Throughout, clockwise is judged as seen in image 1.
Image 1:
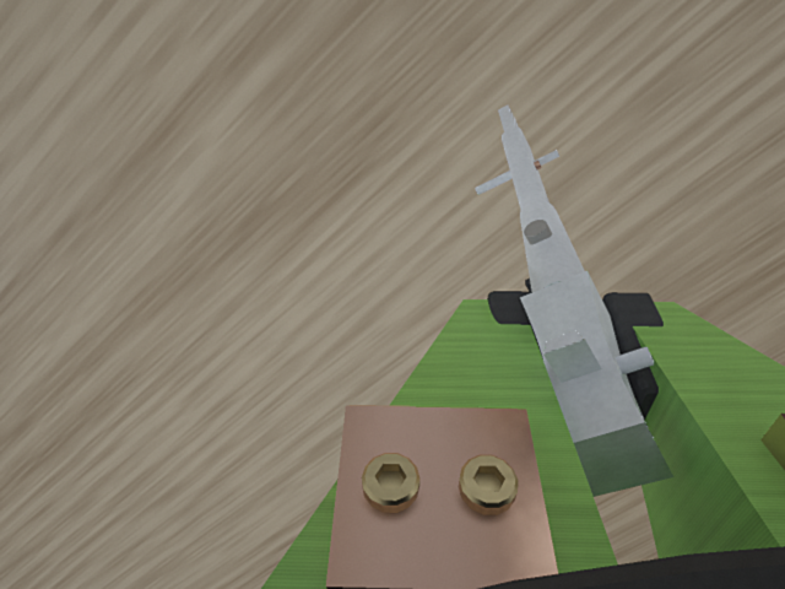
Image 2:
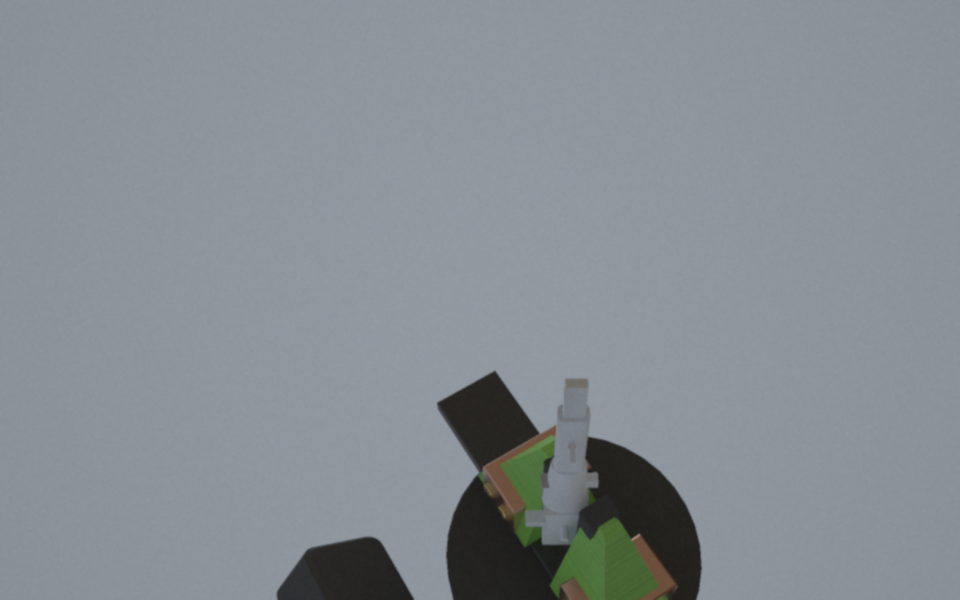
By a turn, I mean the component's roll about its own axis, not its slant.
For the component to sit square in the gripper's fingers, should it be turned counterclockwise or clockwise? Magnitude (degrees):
31.7° clockwise
